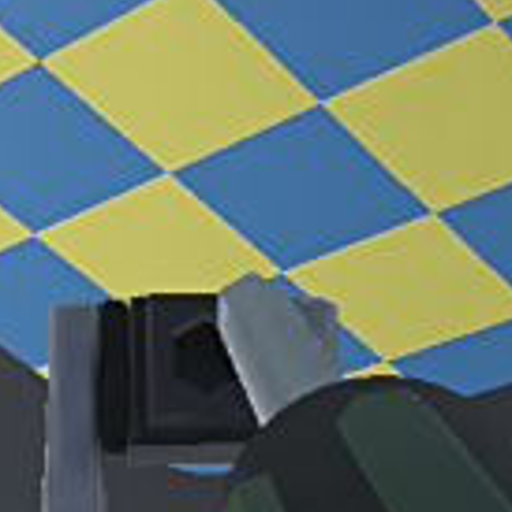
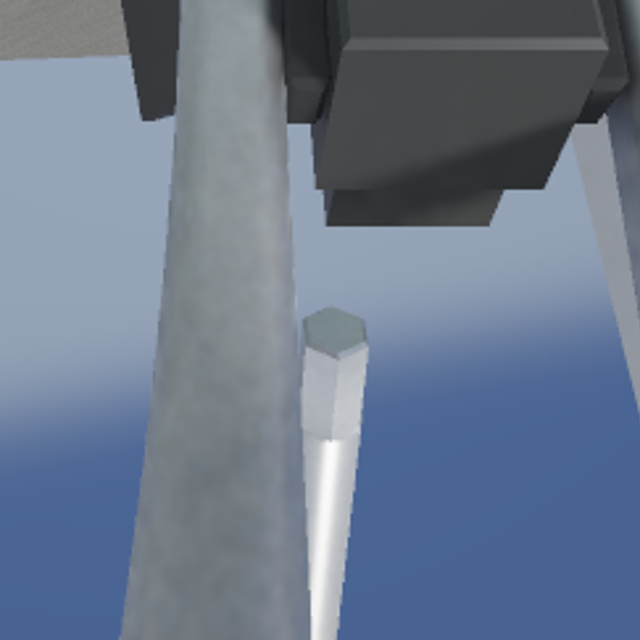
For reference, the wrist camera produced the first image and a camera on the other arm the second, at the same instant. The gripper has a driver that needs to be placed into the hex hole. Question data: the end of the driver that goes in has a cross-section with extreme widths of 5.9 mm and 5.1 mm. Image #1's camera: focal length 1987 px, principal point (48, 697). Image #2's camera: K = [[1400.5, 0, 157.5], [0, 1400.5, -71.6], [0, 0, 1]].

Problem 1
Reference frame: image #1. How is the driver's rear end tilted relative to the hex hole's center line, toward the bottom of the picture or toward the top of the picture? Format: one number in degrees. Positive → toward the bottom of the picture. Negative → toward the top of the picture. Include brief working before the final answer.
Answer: Tip at (250, 307)
50 mm back along its center line: (339, 467)
If it were straight, that would be at (339, 112)
The difference has a component of 340.8 px toward the bottom of the picture
At about 18.39 px/mm, that's 340.8 / 18.39 = 18.5 mm
Its rear end leans asin(18.5 / 50) = 22° that way, so its tip points toward the top of the picture
So: 22
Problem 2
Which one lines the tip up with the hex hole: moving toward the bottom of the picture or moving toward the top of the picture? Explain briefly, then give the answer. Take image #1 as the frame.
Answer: Tip at (250, 307), hex hole at (206, 353)
Gap along the axis ≈ 27.4 mm
Pushed straight in, it lands at (222, 369)
Its miss has a component of 15.8 px toward the bottom of the picture
Scale that way ≈ 10.77 px/mm
Offset = 15.8 / 10.77 = 1.5 mm
So: up
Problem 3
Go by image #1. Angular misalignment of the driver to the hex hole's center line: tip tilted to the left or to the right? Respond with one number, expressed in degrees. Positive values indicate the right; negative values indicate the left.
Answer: -1
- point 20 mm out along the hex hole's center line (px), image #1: (223, 308)
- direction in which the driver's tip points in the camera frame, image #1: [0.00, -0.36, 0.93]
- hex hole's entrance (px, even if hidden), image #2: (397, 150)
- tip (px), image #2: (335, 329)
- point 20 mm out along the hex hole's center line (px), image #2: (362, 274)
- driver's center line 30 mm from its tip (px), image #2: (312, 561)
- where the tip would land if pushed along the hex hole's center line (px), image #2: (377, 169)
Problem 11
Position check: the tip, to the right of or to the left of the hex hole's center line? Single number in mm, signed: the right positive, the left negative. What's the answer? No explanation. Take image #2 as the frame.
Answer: -0.9
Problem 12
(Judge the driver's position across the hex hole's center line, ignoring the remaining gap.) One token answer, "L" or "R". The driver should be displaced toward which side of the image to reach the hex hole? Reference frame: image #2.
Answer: R
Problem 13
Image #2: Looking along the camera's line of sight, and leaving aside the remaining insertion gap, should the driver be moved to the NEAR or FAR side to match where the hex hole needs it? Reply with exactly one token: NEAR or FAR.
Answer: FAR
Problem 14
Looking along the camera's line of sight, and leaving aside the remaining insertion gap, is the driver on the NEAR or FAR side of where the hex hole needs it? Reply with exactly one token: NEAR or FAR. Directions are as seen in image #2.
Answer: NEAR
